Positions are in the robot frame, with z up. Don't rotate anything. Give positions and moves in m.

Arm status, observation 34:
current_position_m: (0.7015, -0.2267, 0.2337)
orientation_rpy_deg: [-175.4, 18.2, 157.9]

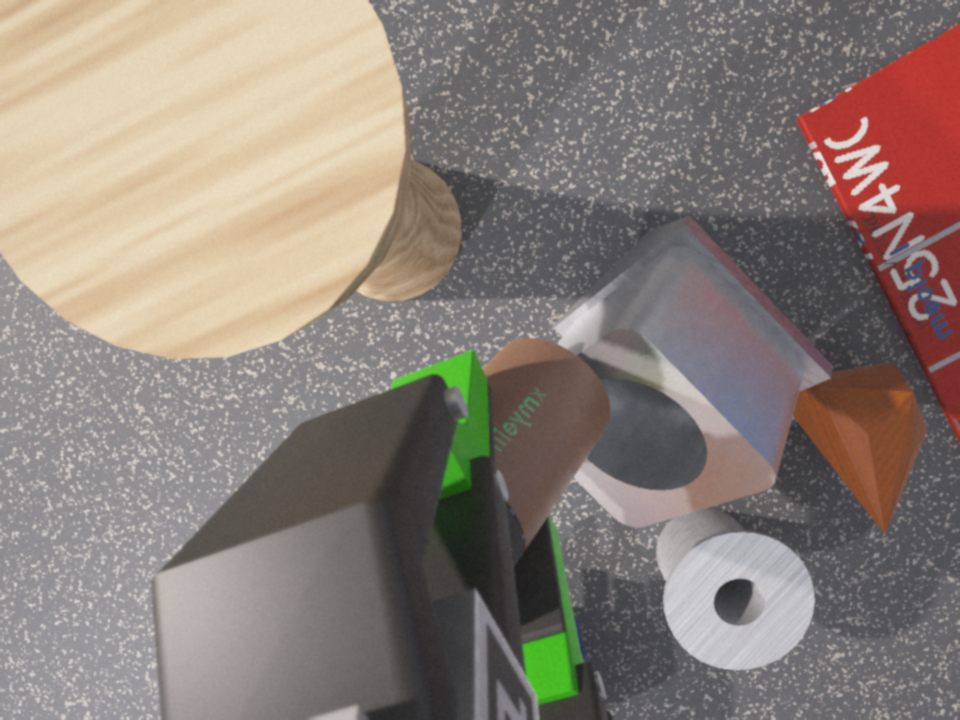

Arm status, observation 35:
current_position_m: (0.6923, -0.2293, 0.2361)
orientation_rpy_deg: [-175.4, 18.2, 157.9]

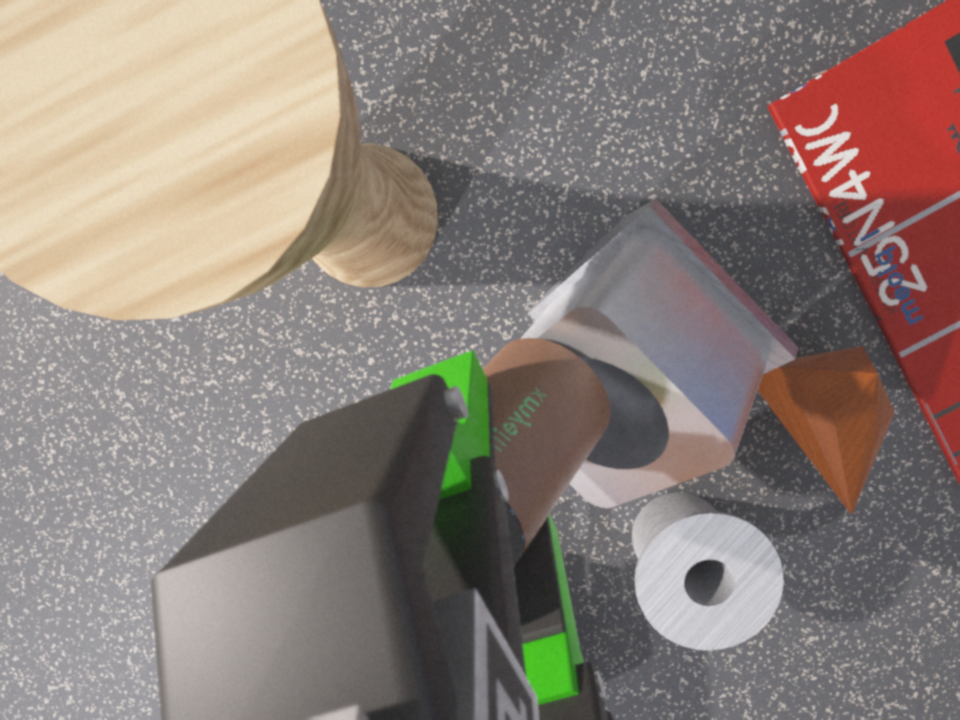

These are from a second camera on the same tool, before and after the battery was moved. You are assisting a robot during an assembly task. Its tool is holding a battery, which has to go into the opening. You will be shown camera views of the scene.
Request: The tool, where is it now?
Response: (0.6923, -0.2293, 0.2361)
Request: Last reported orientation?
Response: [-175.4, 18.2, 157.9]
